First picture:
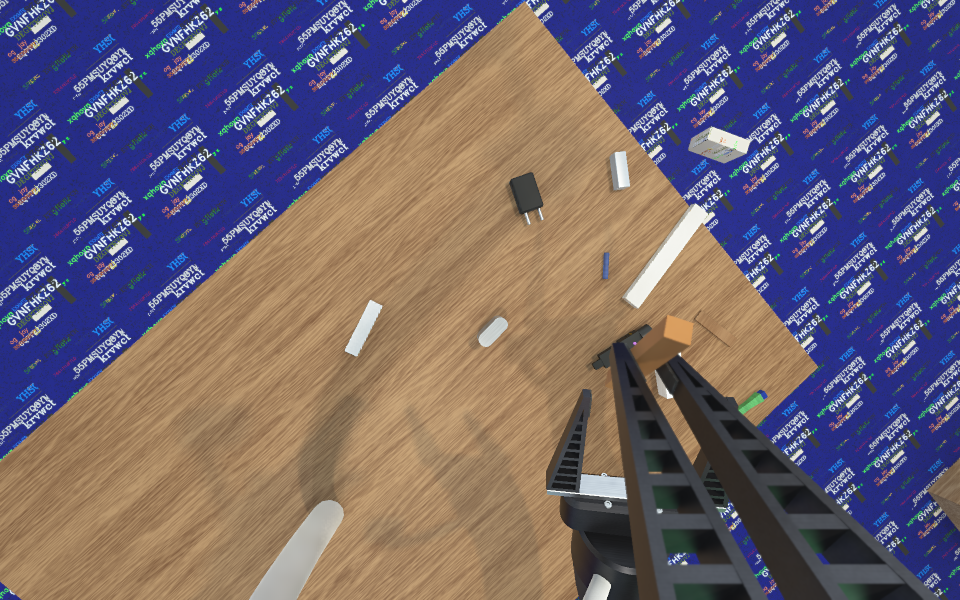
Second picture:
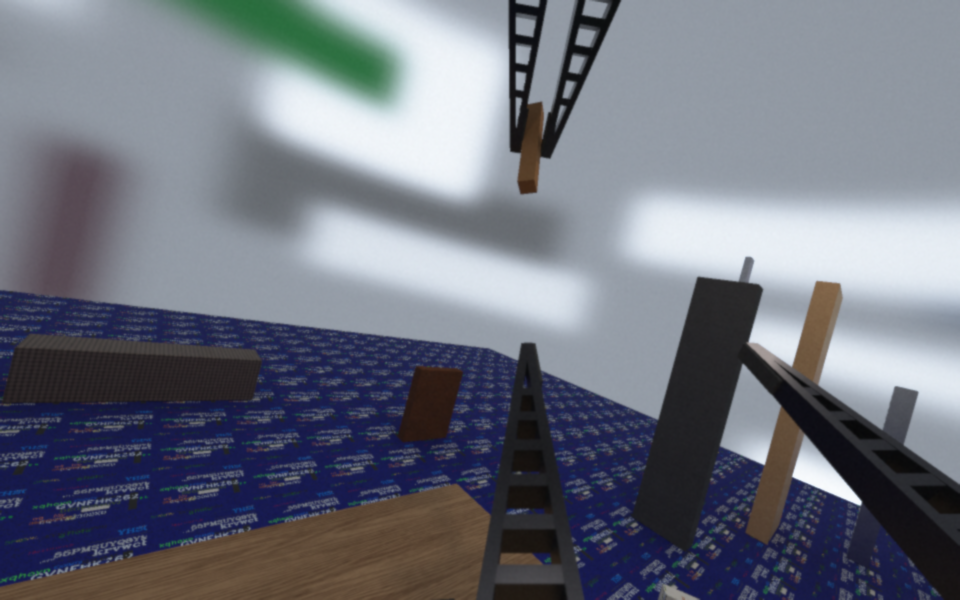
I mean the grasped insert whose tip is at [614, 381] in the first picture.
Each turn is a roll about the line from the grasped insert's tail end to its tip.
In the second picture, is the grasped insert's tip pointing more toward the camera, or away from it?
Toward
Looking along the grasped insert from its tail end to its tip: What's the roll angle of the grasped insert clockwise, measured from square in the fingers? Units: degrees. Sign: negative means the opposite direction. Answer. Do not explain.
22
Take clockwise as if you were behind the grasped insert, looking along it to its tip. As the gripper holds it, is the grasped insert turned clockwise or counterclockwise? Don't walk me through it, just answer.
Clockwise
